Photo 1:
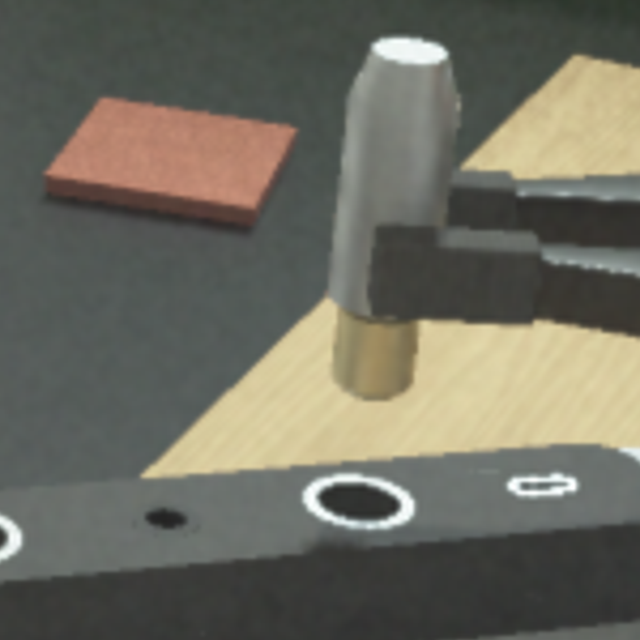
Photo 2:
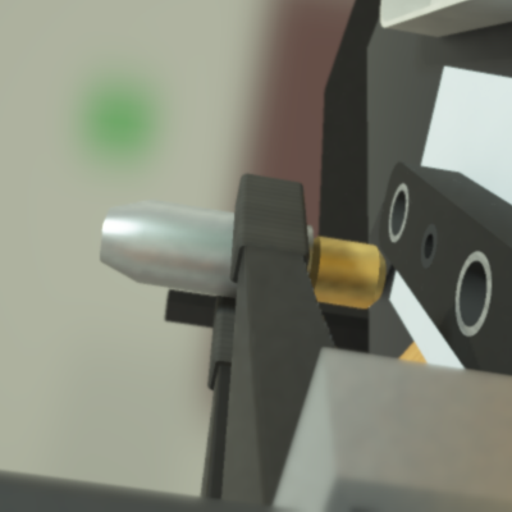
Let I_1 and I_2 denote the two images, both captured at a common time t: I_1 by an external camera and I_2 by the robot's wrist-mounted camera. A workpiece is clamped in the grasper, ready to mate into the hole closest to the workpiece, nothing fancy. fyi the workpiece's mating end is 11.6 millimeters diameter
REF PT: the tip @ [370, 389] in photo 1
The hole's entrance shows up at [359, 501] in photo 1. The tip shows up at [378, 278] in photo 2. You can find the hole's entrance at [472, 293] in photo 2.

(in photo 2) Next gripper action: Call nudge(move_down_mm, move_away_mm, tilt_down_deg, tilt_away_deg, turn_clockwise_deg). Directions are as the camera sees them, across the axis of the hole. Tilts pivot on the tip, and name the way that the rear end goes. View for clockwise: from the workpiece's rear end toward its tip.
nudge(0.1, -0.2, 0, 0, 0)
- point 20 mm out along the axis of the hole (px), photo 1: [374, 373]
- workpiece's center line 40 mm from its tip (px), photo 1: [402, 119]
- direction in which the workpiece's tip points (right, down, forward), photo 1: [-0.09, 0.93, 0.35]
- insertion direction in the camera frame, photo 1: [-0.09, 0.93, 0.36]
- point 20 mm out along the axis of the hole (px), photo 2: [366, 277]
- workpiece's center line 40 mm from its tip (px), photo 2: [160, 243]
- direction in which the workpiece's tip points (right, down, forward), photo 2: [0.98, 0.16, 0.07]
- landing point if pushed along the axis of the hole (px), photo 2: [472, 292]
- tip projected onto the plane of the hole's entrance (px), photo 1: [357, 501]

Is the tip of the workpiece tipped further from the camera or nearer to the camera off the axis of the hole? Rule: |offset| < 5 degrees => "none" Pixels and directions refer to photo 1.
none
